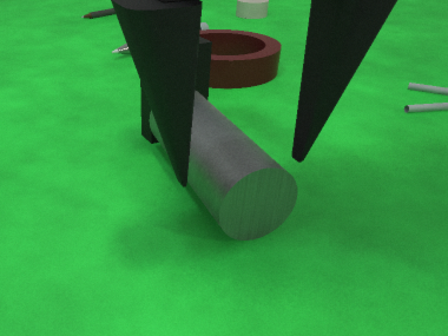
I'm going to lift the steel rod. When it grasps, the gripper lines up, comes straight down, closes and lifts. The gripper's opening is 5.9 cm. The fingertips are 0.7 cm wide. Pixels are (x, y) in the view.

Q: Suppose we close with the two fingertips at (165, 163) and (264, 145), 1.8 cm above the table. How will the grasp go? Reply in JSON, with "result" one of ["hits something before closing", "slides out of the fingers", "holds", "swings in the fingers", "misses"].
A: {"result": "holds"}
